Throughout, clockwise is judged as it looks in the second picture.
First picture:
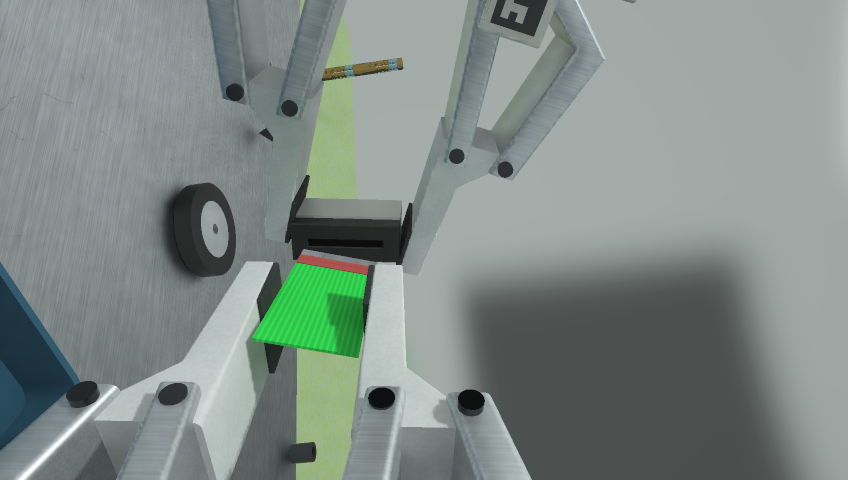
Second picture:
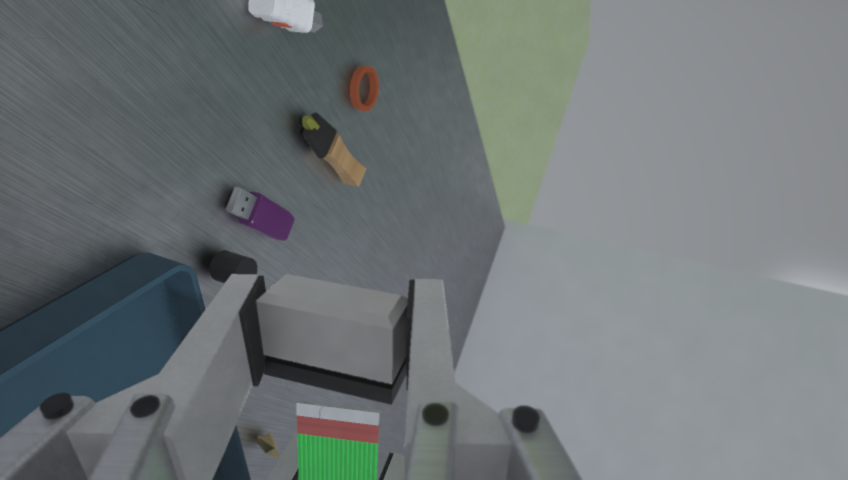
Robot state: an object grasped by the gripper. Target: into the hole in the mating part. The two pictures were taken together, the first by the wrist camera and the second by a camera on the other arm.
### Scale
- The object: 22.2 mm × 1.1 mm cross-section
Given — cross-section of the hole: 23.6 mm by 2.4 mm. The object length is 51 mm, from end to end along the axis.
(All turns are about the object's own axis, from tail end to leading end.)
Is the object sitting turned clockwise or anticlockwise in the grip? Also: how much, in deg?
anticlockwise, 9.6°

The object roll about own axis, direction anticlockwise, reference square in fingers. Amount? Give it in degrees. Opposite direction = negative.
9.6
